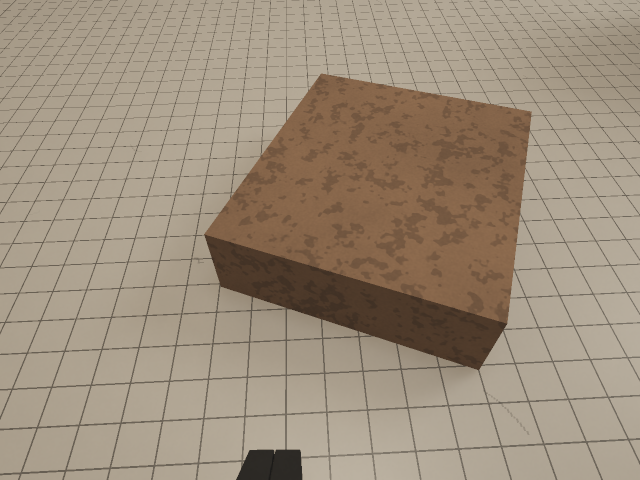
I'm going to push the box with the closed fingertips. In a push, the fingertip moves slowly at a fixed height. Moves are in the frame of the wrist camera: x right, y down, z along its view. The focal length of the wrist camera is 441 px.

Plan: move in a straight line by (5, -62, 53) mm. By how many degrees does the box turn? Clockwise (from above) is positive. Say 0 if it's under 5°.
23

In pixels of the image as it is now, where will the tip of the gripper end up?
(306, 190)

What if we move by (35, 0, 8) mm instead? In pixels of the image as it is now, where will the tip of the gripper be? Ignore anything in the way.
(439, 453)
